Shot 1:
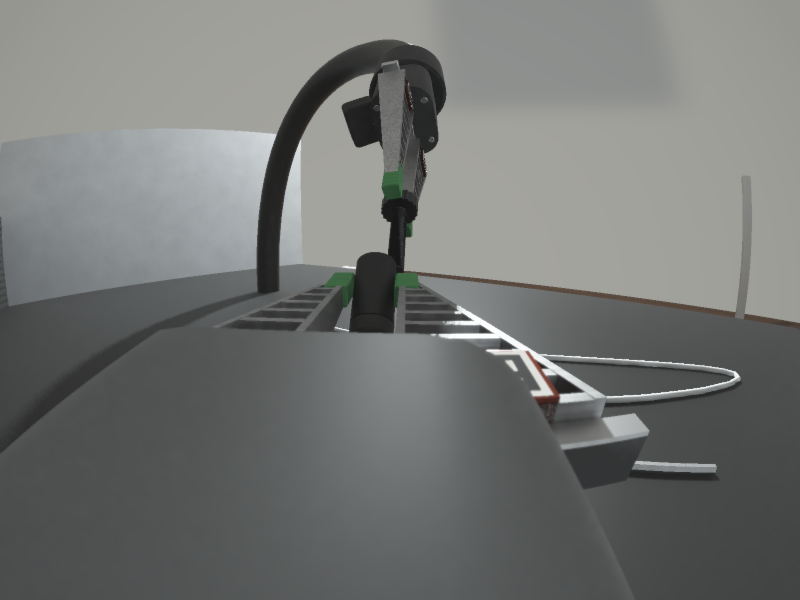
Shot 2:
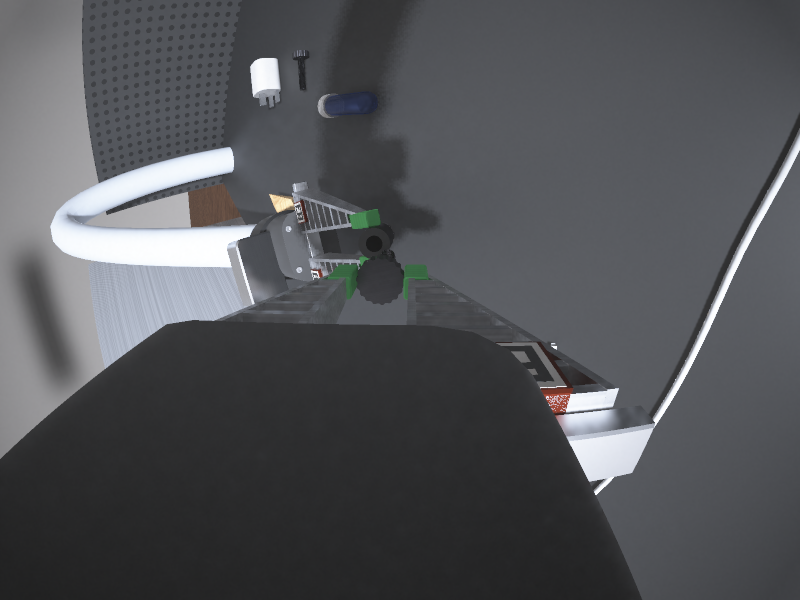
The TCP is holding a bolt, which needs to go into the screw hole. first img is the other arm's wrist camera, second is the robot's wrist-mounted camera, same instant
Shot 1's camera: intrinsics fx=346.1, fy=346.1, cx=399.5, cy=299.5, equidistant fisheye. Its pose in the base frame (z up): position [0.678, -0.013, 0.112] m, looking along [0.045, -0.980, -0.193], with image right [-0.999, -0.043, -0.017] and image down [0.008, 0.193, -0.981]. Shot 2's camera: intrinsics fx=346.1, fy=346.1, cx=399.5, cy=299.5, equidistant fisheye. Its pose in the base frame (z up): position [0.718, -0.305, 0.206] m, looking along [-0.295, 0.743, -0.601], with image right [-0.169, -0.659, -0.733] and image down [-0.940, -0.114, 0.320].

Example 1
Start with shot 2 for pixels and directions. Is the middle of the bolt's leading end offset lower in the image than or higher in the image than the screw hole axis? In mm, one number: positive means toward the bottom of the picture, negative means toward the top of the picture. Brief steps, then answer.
Tip at (387, 256), screw hole at (374, 243)
Gap along the axis ≈ 1.0 mm
Pushed straight in, it lands at (388, 255)
Its miss has a component of 12.1 px toward the bottom of the picture
Scale that way ≈ 1.87 px/mm
Offset = 12.1 / 1.87 = 6.5 mm
Final answer: 6.5
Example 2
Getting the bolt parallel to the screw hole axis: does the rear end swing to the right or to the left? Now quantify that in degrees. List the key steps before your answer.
Tip at (387, 256)
30 mm back along its center line: (383, 270)
If it were straight, that would be at (382, 268)
The difference has a component of 1.3 px to the right
At about 2.25 px/mm, that's 1.3 / 2.25 = 0.6 mm
Its rear end leans asin(0.6 / 30) = 1° that way, so its tip points to the left
Final answer: Left, 1°
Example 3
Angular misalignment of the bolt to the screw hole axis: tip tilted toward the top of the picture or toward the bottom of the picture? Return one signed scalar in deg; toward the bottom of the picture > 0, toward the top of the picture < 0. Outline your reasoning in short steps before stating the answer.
Tip at (387, 256)
30 mm back along its center line: (383, 270)
If it were straight, that would be at (382, 268)
The difference has a component of 1.7 px toward the bottom of the picture
At about 2.21 px/mm, that's 1.7 / 2.21 = 0.8 mm
Its rear end leans asin(0.8 / 30) = 2° that way, so its tip points toward the top of the picture
Final answer: -2
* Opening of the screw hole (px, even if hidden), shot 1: (376, 264)
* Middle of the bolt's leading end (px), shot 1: (395, 271)
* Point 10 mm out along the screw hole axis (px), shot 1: (377, 247)
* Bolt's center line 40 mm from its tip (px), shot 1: (399, 212)
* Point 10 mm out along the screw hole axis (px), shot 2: (371, 246)
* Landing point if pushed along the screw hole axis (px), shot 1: (395, 273)
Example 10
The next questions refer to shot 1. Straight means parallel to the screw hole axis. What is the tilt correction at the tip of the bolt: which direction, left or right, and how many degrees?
Right, 2°
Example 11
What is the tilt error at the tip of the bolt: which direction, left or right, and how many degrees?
Left, 2°
